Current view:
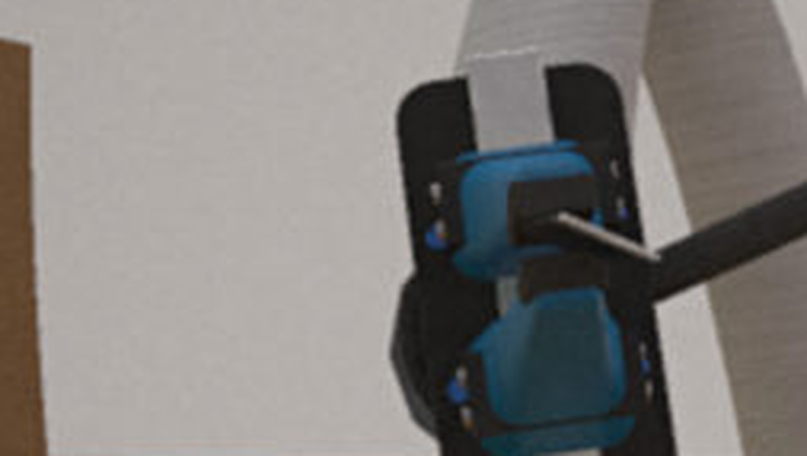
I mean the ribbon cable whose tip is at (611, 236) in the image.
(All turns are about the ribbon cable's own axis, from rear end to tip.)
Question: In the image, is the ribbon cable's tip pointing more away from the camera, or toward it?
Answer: Toward

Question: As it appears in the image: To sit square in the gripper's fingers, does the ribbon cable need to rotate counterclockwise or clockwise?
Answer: Counterclockwise

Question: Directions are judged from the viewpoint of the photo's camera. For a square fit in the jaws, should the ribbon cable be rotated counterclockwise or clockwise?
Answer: Counterclockwise

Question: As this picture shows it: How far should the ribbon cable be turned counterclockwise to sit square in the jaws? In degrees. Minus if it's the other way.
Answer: +29
